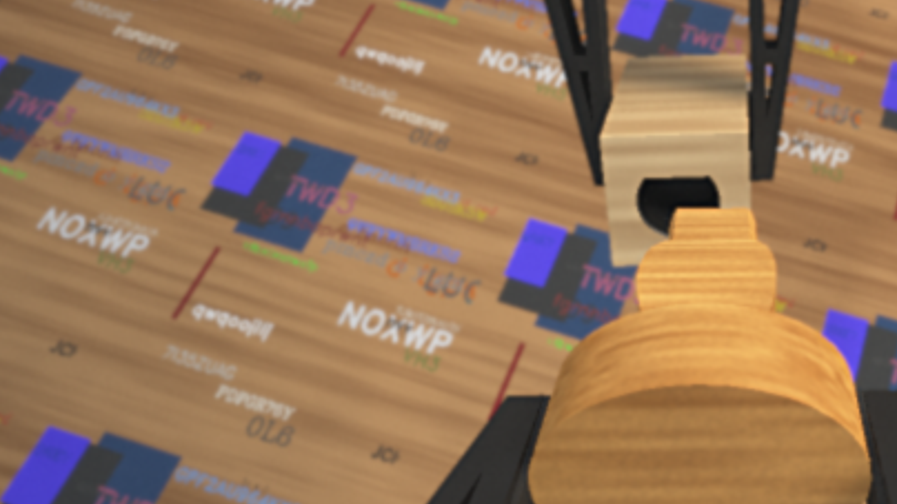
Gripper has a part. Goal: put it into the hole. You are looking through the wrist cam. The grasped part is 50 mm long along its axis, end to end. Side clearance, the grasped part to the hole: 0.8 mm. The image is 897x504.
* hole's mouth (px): (678, 201)
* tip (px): (713, 229)
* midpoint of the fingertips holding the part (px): (704, 417)
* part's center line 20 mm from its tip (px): (709, 304)
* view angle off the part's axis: 25°
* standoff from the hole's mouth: 26 mm
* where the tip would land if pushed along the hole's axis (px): (717, 152)
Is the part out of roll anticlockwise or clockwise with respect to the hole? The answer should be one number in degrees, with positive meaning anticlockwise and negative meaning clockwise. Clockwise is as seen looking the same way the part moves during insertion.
-1
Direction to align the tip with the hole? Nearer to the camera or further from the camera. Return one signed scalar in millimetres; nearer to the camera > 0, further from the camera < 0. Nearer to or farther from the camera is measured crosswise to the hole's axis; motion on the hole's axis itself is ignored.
-9
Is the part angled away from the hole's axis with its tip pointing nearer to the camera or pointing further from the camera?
further
